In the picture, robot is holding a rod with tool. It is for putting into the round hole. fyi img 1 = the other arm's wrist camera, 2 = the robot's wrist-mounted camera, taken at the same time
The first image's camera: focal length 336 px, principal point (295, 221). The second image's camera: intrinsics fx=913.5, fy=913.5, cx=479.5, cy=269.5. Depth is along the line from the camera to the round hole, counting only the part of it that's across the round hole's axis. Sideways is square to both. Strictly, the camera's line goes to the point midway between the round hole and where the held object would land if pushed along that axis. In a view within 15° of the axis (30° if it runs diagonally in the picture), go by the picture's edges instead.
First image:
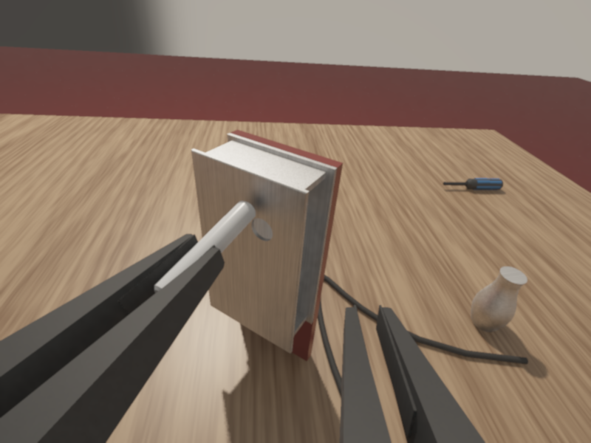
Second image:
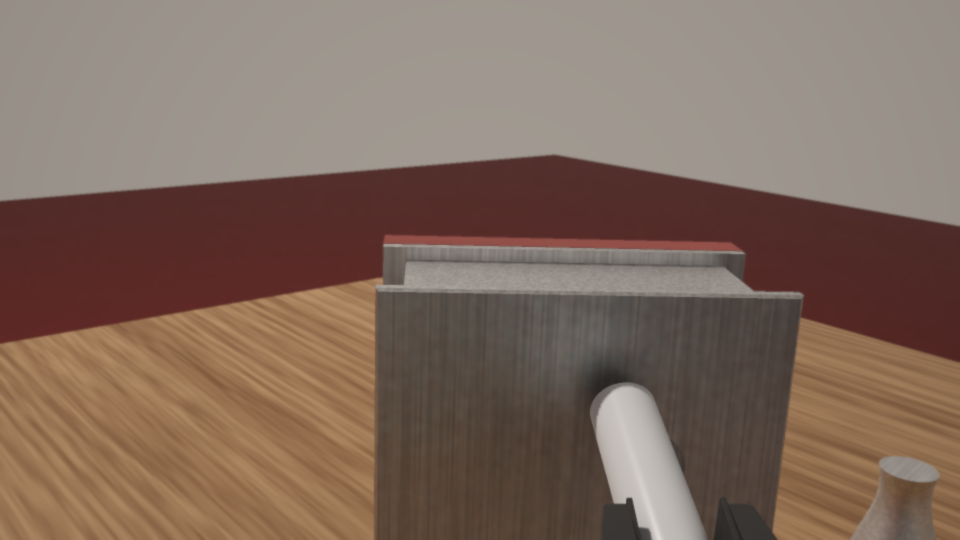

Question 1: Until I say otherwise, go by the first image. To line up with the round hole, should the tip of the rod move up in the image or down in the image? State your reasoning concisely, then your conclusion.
Tip at (248, 207), round hole at (261, 229)
Gap along the axis ≈ 2.8 mm
Pushed straight in, it lands at (252, 204)
Its miss has a component of 25.3 px up in the image
Scale that way ≈ 2.42 px/mm
Offset = 25.3 / 2.42 = 10.5 mm
Answer: down

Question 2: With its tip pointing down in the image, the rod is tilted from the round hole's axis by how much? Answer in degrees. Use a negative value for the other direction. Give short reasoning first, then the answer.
Tip at (248, 207)
20 mm back along its center line: (216, 241)
If it were straight, that would be at (213, 232)
The difference has a component of 7.9 px down in the image
At about 2.76 px/mm, that's 7.9 / 2.76 = 2.9 mm
Its back end leans asin(2.9 / 20) = 8° that way, so its tip points up in the image
Answer: -8

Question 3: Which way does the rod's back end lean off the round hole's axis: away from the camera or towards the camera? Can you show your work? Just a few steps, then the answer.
If it were straight, the rod would be seen about 50° from end-on
It's seen about 59° from end-on
Its back end leans 59 - 50 = 9° away from the camera, so its tip points towards the camera
Answer: away
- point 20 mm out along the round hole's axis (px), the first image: (230, 255)
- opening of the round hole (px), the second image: (645, 469)
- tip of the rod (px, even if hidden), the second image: (621, 405)
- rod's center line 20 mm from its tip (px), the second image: (655, 510)
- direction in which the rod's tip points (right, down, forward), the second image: [-0.06, -0.46, 0.89]
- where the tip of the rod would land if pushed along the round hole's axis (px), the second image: (617, 397)

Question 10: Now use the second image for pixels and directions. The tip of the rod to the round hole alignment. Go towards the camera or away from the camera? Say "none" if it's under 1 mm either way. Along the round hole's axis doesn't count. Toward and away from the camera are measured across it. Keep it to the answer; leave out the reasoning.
away
